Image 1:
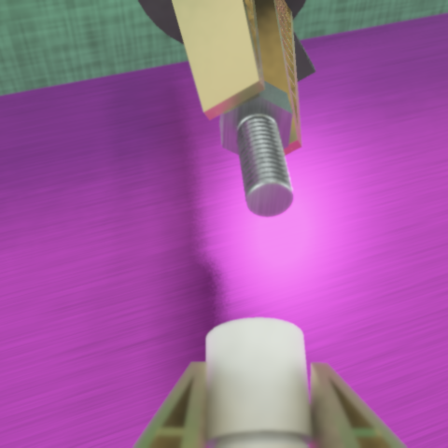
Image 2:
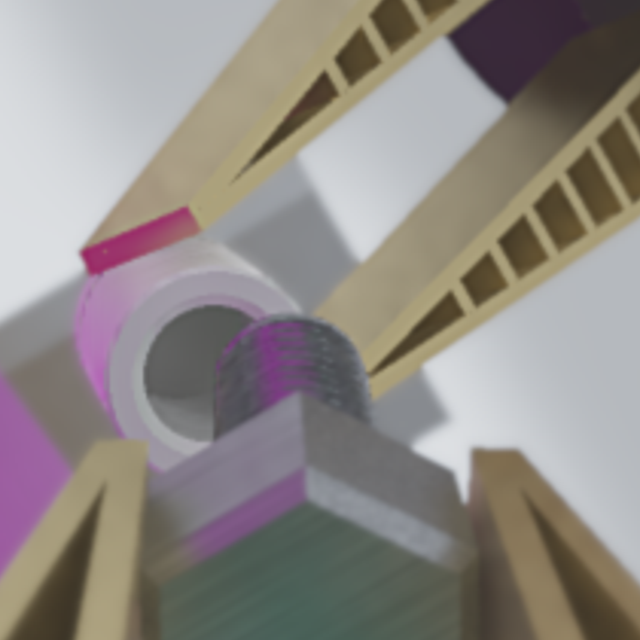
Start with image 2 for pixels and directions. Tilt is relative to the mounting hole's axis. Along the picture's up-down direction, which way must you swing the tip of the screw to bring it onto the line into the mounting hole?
Downward

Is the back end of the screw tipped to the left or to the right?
left

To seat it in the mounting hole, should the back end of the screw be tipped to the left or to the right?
right

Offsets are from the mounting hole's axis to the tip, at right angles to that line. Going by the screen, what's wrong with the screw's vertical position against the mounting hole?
It's high

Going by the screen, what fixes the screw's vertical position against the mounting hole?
Bring it lower

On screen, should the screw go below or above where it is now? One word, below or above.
below
